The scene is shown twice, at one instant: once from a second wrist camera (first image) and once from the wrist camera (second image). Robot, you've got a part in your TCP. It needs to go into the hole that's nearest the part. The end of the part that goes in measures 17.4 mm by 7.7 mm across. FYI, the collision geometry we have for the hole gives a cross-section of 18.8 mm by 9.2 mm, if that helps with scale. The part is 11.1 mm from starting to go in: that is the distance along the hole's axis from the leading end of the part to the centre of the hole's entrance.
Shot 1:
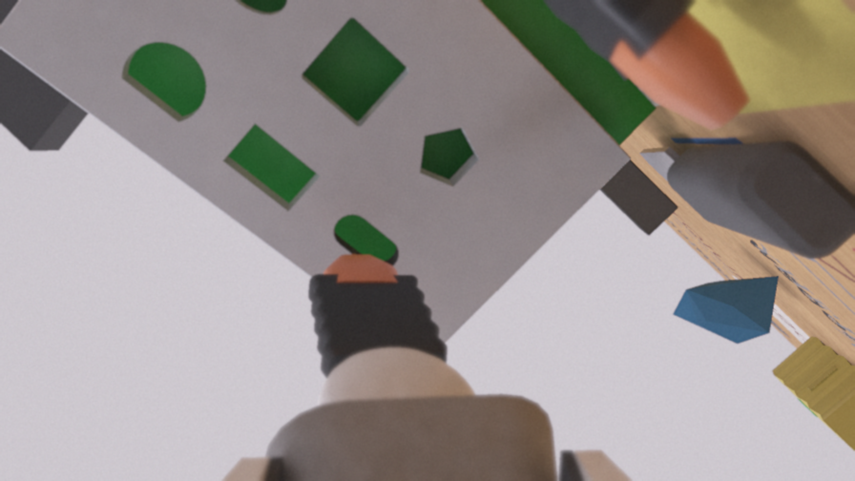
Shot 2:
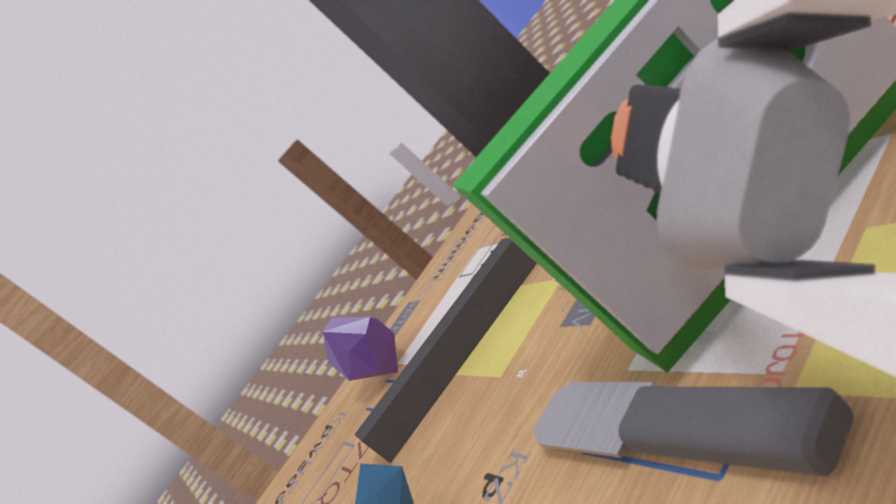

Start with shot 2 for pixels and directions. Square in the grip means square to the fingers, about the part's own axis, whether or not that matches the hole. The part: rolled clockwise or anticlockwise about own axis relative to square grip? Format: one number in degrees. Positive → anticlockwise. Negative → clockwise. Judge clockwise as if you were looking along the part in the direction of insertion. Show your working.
Across its leading end, its midline runs from x=617, y=144 to x=623, y=110
Square in the fingers, that would run from x=619, y=144 to x=621, y=110
So it's rolled about 9° clockwise
Final answer: -9
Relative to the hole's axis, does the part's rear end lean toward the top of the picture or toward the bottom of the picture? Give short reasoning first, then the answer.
Leading end at x=620, y=127
50 mm back along its center line: x=697, y=148
If it were straight, that would be at x=719, y=126
The difference has a component of 21.8 px toward the bottom of the picture
At about 4.7 px/mm, that's 21.8 / 4.7 = 4.6 mm
Its rear end leans asin(4.6 / 50) = 5° that way, so its leading end points toward the top of the picture
Final answer: down
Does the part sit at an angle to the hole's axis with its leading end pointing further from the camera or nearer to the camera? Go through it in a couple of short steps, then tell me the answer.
If it were straight, the part would be seen about 25° from end-on
It's seen about 20° from end-on
Its rear end leans 25 - 20 = 5° nearer to the camera, so its leading end points further from the camera
Final answer: further
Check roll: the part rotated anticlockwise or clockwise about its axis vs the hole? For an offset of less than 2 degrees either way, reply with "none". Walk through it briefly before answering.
Across its leading end, its midline runs from x=617, y=144 to x=623, y=110
Matched to the hole, that would run from x=608, y=140 to x=632, y=115
So it's rolled about 36° anticlockwise
Final answer: anticlockwise
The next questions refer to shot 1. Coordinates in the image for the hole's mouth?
x=366, y=243
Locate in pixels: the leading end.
x=355, y=262
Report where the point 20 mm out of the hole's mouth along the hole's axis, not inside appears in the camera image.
x=372, y=277
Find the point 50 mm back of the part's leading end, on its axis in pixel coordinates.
x=398, y=401
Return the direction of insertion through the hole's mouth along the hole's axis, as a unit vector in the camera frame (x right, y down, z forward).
[-0.15, -0.38, 0.91]
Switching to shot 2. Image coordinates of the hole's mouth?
x=604, y=139
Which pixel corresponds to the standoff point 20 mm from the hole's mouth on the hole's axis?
x=634, y=140
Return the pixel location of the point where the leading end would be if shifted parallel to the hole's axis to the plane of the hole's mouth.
x=604, y=128
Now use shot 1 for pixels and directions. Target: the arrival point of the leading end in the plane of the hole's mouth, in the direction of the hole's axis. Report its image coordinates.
x=353, y=244
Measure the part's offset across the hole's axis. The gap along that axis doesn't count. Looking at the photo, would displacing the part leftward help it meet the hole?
No
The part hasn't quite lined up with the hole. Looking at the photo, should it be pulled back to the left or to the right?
It should be pulled back to the right.
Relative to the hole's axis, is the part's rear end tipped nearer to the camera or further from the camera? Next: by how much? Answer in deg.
further, 6 degrees
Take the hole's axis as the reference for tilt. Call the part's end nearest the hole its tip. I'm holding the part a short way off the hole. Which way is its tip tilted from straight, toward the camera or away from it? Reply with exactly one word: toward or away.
toward
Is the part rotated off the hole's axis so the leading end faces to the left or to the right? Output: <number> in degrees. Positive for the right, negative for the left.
-5
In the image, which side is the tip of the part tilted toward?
Left
